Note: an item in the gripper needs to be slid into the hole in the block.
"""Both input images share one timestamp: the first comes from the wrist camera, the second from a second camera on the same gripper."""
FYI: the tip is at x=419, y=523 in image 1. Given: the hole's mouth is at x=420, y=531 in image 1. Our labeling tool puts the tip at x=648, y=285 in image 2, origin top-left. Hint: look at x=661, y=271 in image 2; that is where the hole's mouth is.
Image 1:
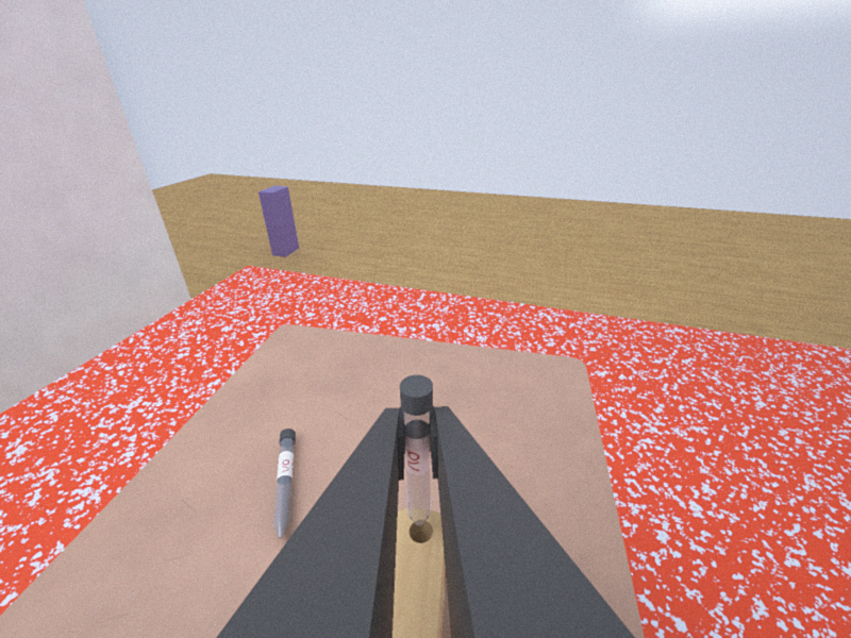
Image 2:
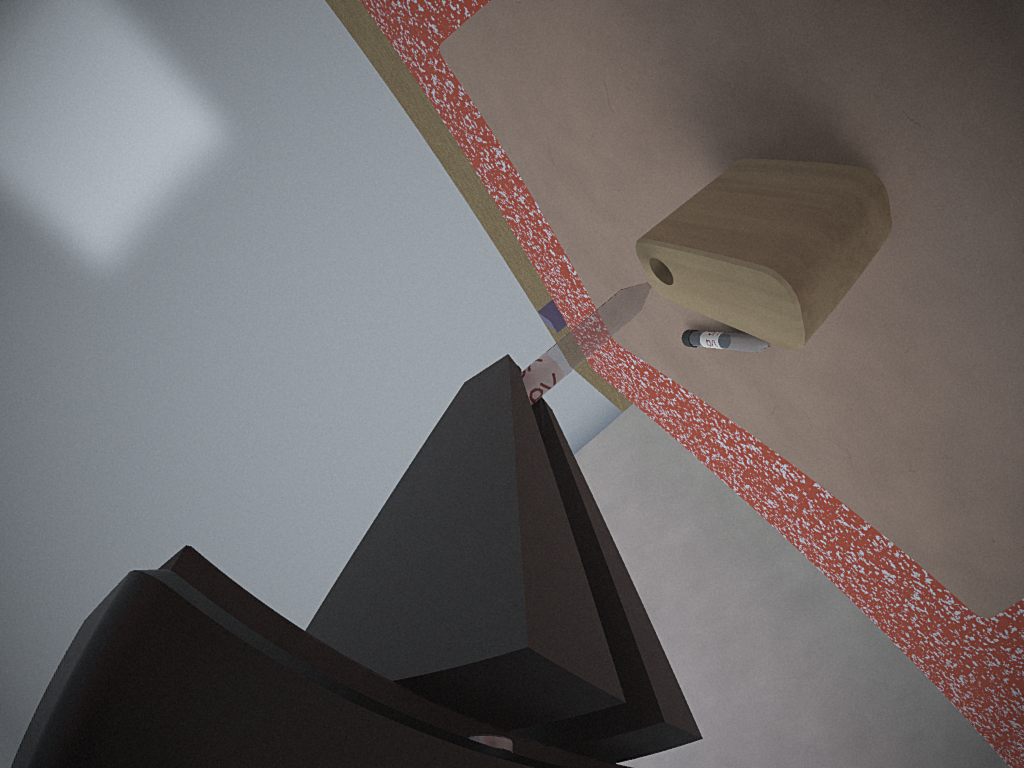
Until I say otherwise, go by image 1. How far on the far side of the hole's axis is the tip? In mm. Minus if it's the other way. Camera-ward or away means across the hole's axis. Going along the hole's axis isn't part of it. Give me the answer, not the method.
-0.3
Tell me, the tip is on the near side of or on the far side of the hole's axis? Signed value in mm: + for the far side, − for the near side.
-0.3
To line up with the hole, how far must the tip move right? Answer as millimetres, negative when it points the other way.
0.6
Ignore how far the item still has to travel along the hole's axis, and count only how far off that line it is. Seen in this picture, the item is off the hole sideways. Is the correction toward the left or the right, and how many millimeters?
Toward the right, 0.6 mm
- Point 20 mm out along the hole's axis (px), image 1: x=420, y=504
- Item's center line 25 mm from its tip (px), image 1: x=418, y=487
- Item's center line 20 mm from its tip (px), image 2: x=602, y=324
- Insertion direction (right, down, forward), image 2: [0.77, -0.64, 0.03]
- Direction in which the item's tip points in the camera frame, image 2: [0.77, -0.64, 0.03]
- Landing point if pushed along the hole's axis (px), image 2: x=662, y=273
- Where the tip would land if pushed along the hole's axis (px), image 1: x=419, y=532
